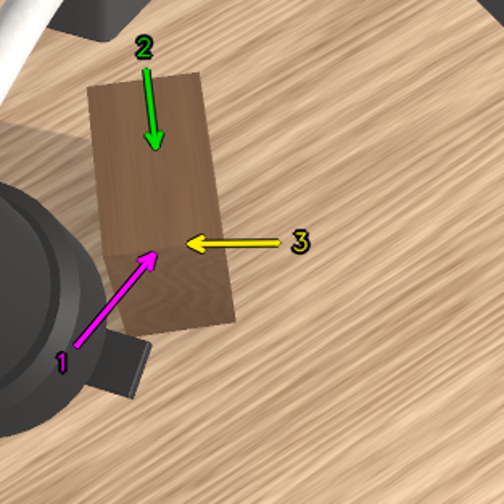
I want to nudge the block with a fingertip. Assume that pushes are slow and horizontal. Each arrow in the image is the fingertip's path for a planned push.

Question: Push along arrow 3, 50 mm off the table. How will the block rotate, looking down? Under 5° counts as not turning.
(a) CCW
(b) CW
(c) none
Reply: b
